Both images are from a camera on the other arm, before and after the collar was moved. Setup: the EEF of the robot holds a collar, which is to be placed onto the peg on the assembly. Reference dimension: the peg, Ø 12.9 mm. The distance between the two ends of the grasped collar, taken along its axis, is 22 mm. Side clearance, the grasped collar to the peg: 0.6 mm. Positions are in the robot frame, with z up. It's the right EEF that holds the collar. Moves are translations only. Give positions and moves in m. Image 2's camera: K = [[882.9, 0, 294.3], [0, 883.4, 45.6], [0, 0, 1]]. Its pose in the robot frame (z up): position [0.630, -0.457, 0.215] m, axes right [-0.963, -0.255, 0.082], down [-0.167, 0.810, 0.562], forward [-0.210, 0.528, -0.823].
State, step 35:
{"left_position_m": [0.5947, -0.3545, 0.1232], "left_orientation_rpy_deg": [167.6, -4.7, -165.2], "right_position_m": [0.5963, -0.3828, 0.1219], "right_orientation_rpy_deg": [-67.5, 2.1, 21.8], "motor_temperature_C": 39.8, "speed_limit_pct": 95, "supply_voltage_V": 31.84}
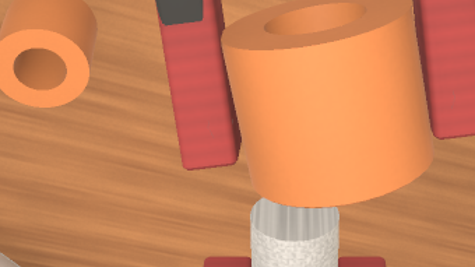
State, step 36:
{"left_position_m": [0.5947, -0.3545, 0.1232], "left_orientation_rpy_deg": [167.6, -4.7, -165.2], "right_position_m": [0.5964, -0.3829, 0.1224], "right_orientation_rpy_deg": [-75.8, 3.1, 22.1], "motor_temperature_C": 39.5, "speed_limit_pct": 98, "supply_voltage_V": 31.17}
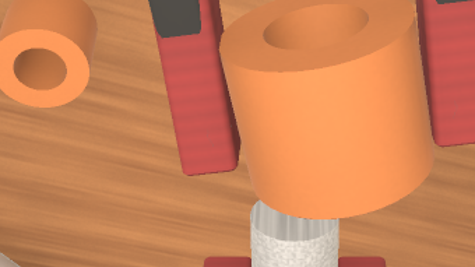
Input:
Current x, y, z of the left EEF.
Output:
[0.5947, -0.3545, 0.1232]

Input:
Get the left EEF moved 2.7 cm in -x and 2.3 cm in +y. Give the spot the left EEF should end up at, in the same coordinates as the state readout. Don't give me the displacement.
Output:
[0.5677, -0.3315, 0.1232]
